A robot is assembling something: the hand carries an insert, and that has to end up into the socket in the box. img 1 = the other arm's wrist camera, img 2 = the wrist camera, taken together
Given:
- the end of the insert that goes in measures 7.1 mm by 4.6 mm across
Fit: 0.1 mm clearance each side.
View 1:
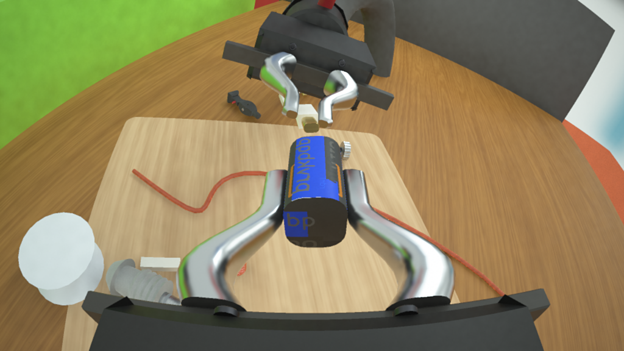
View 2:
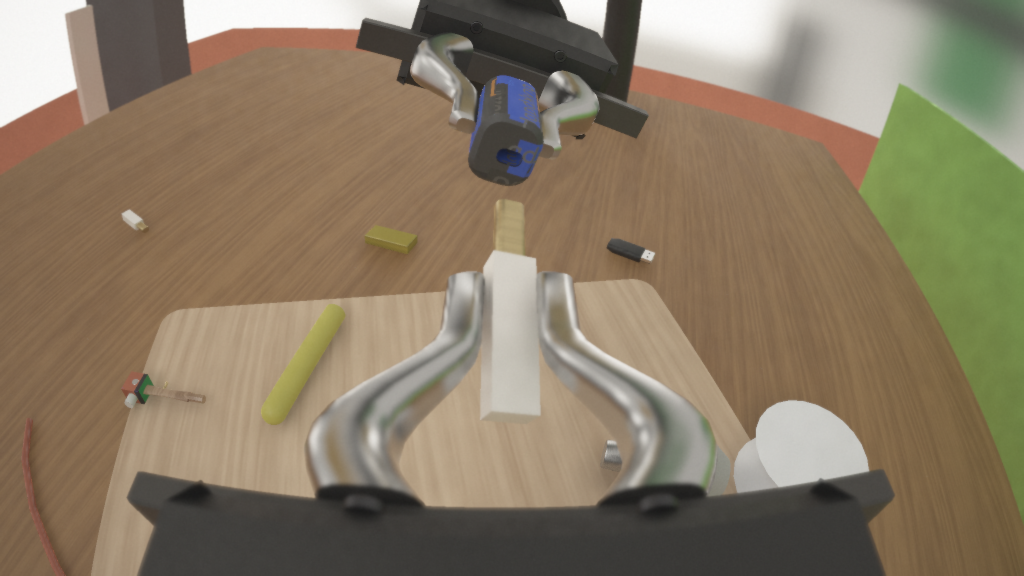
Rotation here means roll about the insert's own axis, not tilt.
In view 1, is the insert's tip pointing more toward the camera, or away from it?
toward
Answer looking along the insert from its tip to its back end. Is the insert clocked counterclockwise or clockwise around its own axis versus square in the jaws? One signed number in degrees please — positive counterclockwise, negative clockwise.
20
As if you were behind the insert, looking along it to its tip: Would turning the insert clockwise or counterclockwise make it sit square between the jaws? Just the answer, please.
counterclockwise
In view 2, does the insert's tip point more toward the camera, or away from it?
away
